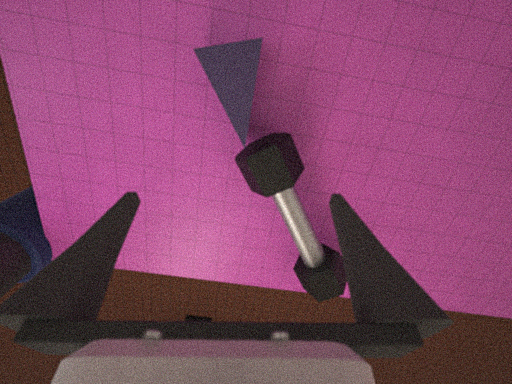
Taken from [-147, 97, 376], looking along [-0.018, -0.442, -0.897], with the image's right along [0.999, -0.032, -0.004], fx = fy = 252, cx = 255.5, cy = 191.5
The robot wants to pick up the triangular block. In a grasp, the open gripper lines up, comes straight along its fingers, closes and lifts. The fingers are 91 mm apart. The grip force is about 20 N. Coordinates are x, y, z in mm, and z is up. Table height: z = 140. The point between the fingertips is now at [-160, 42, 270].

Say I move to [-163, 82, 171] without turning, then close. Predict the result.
It's held firmly, and lifts cleanly.

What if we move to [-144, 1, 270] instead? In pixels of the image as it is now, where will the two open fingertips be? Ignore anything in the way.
[184, 262] and [351, 263]

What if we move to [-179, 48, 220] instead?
[139, 154] and [280, 155]
